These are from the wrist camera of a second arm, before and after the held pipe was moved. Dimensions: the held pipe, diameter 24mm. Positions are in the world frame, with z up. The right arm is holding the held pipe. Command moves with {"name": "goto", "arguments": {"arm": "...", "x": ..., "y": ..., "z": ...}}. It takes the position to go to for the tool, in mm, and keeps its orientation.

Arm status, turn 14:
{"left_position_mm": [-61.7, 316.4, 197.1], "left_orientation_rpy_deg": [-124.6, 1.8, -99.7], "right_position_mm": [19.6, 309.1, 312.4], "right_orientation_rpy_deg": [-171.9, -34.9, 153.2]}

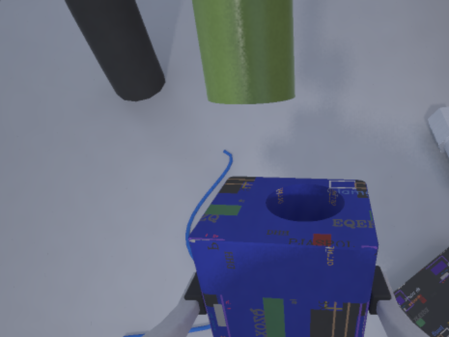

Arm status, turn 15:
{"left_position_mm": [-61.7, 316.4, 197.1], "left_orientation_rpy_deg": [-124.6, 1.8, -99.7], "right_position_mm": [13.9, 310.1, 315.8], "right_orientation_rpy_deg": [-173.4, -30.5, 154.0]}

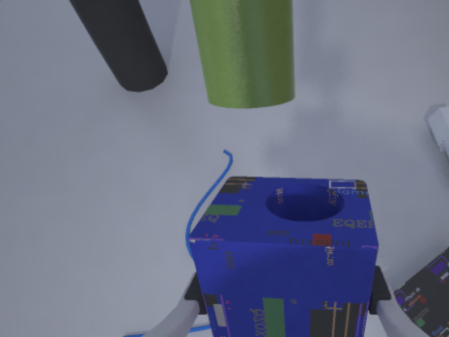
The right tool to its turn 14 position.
{"name": "goto", "arguments": {"arm": "right", "x": 19.6, "y": 309.1, "z": 312.4}}
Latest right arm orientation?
[-173.4, -30.5, 154.0]
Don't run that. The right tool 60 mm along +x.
{"name": "goto", "arguments": {"arm": "right", "x": 73.9, "y": 310.1, "z": 315.8}}
